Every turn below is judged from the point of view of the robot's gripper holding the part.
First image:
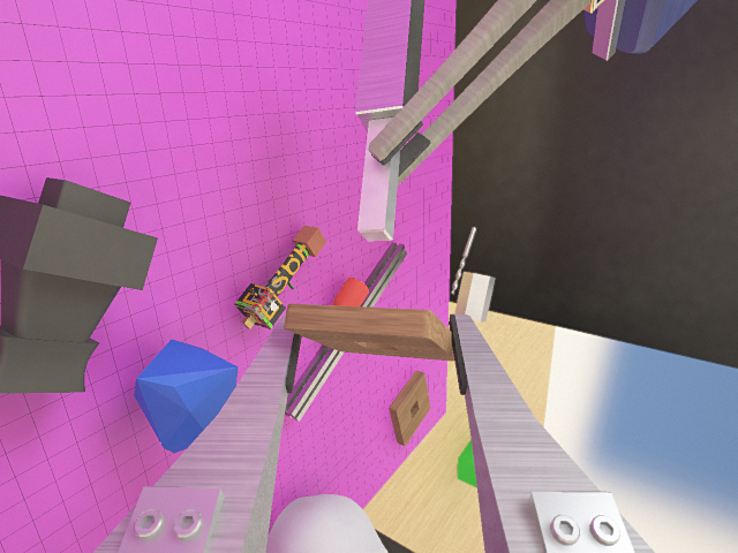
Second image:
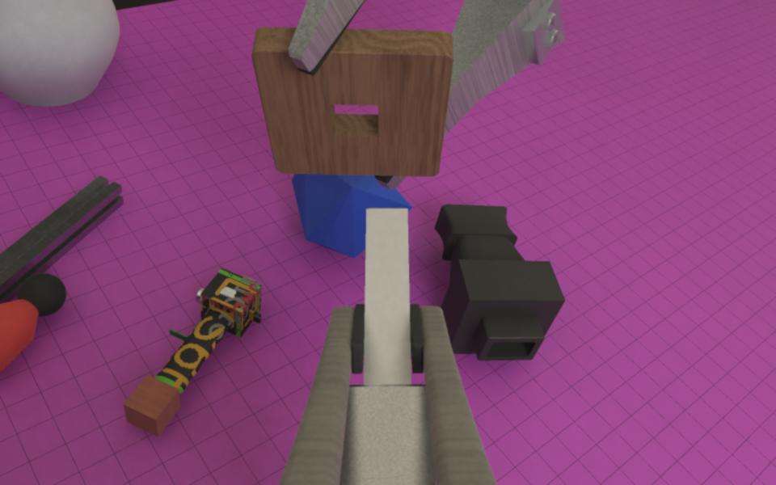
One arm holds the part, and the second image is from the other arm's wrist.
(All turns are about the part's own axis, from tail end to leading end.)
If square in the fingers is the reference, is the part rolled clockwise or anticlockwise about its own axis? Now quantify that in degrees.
Anticlockwise, 19 degrees
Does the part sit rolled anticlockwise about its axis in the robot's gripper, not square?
Yes
